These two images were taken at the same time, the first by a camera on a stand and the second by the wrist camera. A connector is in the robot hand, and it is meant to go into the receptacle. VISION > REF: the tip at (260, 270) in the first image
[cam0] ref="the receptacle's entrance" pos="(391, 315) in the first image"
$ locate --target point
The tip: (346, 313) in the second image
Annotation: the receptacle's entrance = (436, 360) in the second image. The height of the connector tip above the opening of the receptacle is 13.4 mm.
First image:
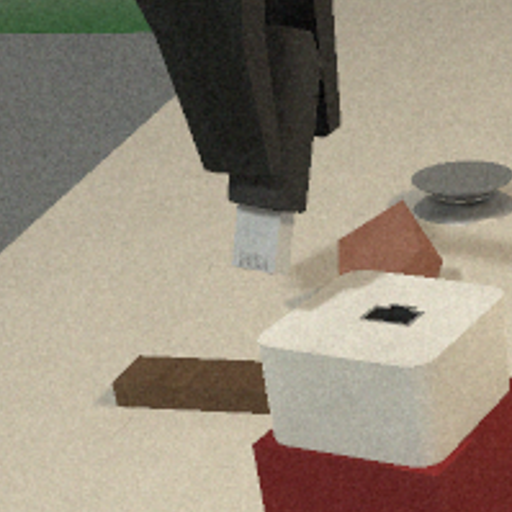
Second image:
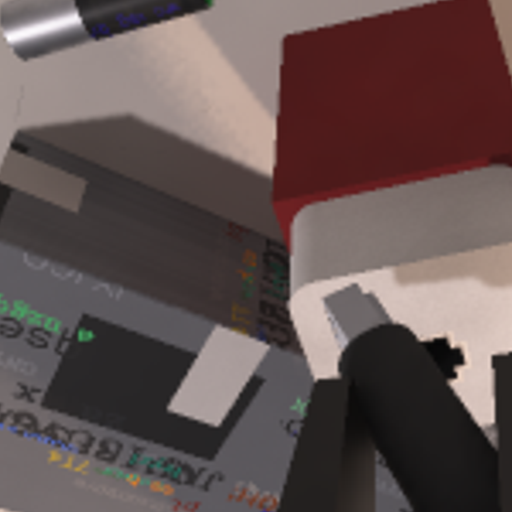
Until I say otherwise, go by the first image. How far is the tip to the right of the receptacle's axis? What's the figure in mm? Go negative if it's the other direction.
-29.5

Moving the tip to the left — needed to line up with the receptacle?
no

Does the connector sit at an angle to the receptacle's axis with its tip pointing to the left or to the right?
left

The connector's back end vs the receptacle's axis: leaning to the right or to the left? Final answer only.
right

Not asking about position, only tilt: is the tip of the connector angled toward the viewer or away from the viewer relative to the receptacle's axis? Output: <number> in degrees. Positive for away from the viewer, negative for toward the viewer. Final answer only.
-15

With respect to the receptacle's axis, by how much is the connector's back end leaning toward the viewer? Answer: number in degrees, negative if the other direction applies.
-15
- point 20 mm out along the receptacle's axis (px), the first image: (382, 238)
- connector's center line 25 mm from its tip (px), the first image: (270, 164)
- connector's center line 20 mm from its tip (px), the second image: (391, 384)
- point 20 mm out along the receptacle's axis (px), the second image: (444, 432)
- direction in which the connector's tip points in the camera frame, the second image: [-0.41, -0.62, 0.67]
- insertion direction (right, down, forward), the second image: [-0.06, -0.68, 0.73]
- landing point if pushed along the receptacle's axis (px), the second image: (345, 267)
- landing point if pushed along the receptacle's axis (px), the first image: (269, 321)
